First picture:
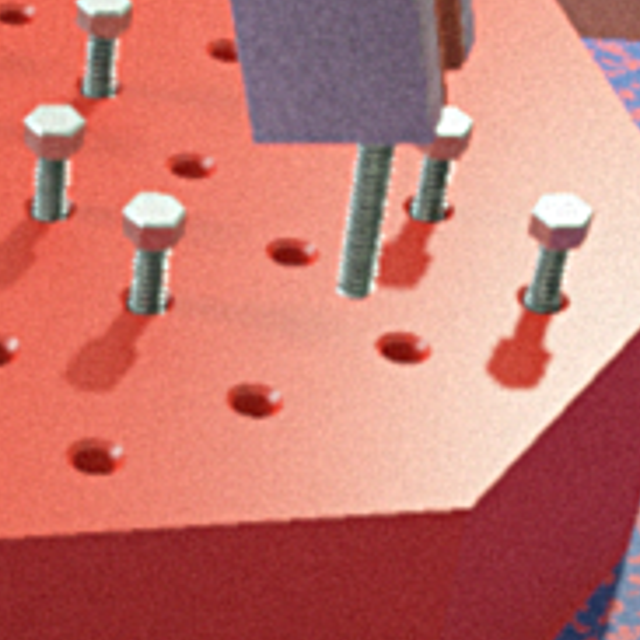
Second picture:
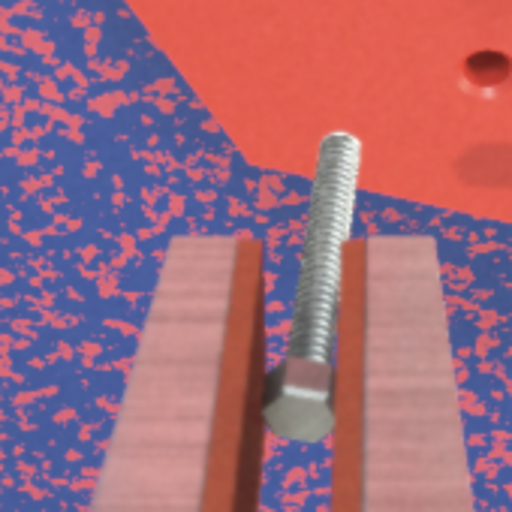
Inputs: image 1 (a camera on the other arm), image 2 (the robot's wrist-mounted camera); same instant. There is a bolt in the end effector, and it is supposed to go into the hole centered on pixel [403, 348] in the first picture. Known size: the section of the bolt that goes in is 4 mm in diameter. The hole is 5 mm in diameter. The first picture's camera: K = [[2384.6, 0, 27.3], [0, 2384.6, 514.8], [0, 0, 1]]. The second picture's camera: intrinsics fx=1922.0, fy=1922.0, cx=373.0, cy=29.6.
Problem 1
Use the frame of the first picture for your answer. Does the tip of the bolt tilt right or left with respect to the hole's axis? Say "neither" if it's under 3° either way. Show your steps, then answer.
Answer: Tip at (354, 290)
10 mm back along its center line: (366, 214)
If it were straight, that would be at (367, 209)
The difference has a component of 0.4 px left
At about 9.86 px/mm, that's 0.4 / 9.86 = 0.0 mm
Its rear end leans asin(0.0 / 10) = 0° that way
So: neither

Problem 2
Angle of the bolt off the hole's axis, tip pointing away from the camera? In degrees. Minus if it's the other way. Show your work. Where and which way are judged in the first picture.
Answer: If it were straight, the bolt would be seen about 56° from end-on
It's seen about 51° from end-on
Its rear end leans 56 - 51 = 5° closer to the camera, so its tip points farther from the camera
So: 5

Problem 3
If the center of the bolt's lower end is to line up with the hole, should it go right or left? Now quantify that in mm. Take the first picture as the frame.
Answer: 6.3 mm right

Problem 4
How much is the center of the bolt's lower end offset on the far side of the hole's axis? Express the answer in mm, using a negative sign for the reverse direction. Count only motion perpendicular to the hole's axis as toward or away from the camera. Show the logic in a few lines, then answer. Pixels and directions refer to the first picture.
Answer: The first picture: tip at (354, 290), hole at (403, 348)
The second picture: tip at (340, 145), hole at (486, 73)
Let g be the gap along the axis, d the offset away from the first picture's camera, and s the offset to the right in the first picture
s ≈ -6.3 mm
In the first picture it looks 5.1 mm out along the axis: 0.81 g + 0.58 d + 0.01 s = 5.1
In the second picture it looks -14.2 mm across the axis (right is positive): 1.0 d + 0.04 s = -14.2
Solving: g = 16.4 mm, d = -13.9 mm
So: -13.9
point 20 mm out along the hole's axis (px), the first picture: (431, 199)
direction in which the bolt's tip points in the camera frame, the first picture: [-0.03, 0.71, 0.71]
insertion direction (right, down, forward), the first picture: [-0.05, 0.76, 0.65]
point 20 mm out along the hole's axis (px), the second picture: (495, 207)
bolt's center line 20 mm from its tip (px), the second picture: (317, 299)
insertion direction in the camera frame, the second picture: [0.00, -0.62, 0.79]
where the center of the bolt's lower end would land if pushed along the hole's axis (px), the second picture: (343, 38)
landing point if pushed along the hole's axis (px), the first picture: (333, 412)
